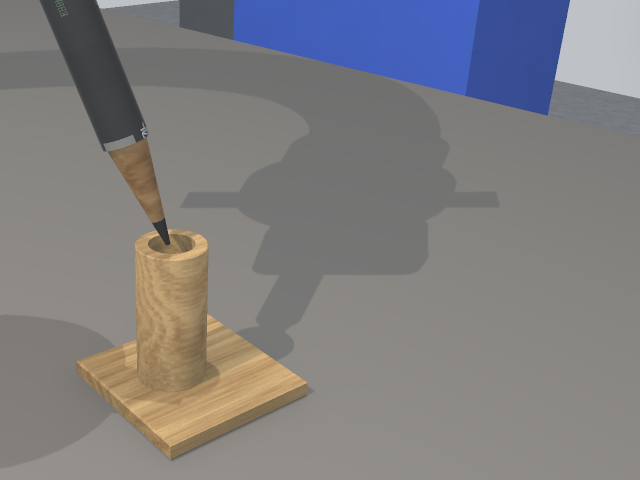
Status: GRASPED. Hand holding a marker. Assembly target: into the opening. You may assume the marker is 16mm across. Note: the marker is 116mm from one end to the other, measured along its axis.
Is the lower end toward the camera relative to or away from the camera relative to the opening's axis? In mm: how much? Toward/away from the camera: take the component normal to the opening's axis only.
toward, 4 mm
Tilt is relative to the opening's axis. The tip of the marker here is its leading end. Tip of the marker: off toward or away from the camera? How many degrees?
Toward, 6°
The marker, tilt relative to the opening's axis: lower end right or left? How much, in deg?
right, 21°
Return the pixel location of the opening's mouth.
(171, 243)
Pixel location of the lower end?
(168, 244)
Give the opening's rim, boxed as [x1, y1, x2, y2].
[148, 233, 195, 253]
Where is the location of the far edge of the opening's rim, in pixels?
(171, 233)
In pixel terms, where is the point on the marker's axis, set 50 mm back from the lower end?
(111, 106)
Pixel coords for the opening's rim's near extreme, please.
(172, 253)
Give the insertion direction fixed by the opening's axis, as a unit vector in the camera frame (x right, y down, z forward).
[-0.07, 0.91, 0.42]
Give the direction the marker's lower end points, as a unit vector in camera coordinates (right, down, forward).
[0.30, 0.88, 0.36]
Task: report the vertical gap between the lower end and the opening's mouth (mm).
2 mm
